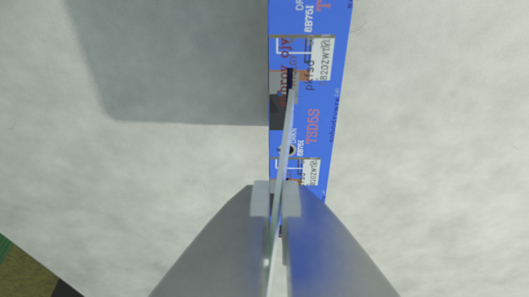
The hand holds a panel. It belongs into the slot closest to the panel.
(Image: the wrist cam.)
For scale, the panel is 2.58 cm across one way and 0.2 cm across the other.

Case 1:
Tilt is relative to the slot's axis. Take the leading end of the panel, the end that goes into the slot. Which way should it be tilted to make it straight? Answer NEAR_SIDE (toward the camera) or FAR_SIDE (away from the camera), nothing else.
FAR_SIDE
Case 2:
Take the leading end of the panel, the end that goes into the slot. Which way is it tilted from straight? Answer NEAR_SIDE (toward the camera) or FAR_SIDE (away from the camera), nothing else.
NEAR_SIDE
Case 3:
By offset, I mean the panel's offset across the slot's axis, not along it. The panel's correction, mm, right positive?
-1 mm
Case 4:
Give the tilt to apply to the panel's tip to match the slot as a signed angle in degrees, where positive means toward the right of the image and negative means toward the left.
-9°
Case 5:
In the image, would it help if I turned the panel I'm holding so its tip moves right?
No
